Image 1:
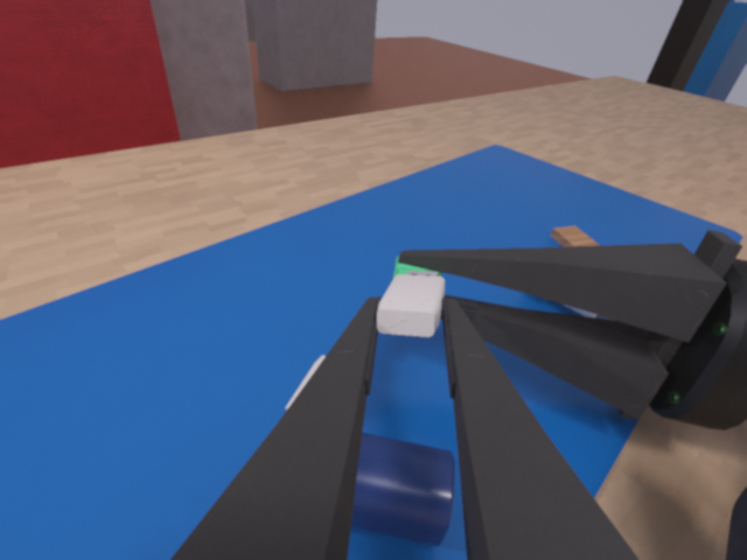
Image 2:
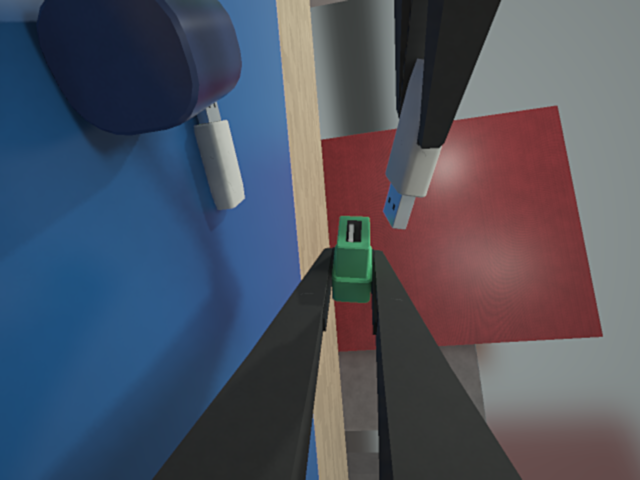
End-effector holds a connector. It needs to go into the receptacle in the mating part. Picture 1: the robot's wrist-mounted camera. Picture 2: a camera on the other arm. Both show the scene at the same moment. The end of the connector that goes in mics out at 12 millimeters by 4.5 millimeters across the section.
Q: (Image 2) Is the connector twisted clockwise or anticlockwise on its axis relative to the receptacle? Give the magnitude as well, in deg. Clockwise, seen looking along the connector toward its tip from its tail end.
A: anticlockwise, 10 deg
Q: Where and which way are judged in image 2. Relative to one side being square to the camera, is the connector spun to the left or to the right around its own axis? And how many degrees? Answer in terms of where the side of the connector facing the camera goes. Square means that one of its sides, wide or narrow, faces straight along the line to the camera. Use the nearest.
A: right, 22 deg
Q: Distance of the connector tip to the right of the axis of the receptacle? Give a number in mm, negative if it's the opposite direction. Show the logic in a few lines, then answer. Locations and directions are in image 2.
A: Tip at (393,220), receptacle at (354,230)
Gap along the axis ≈ 4.8 mm
Pushed straight in, it lands at (392,232)
Its miss has a component of 38.1 px to the right
Scale that way ≈ 3.04 px/mm
Offset = 38.1 / 3.04 = 12.5 mm
Answer: 12.5
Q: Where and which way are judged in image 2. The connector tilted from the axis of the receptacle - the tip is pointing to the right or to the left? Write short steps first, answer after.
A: Tip at (393,220)
20 mm back along its center line: (411,160)
If it were straight, that would be at (401,162)
The difference has a component of 10.7 px to the right
At about 3.5 px/mm, that's 10.7 / 3.5 = 3.1 mm
Its tail end leans asin(3.1 / 20) = 9° that way, so its tip points to the left
Answer: left
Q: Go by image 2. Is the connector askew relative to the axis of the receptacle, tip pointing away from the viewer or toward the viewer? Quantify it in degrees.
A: toward, 10 deg
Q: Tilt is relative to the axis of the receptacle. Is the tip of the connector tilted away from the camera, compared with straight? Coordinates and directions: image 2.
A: No
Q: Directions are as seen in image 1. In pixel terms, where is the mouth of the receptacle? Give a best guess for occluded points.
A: (417,296)
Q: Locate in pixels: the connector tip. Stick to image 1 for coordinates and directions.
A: (422,276)
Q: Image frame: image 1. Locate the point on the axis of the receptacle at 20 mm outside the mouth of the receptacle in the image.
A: (417,324)
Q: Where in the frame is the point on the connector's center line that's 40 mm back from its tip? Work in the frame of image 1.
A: (408,315)
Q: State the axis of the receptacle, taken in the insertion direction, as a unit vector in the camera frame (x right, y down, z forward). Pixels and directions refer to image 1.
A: [0.08, -0.48, 0.87]
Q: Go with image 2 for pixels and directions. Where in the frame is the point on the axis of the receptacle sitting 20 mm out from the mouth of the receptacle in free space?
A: (356,176)
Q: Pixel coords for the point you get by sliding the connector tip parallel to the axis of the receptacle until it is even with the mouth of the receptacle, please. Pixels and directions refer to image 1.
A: (422,270)
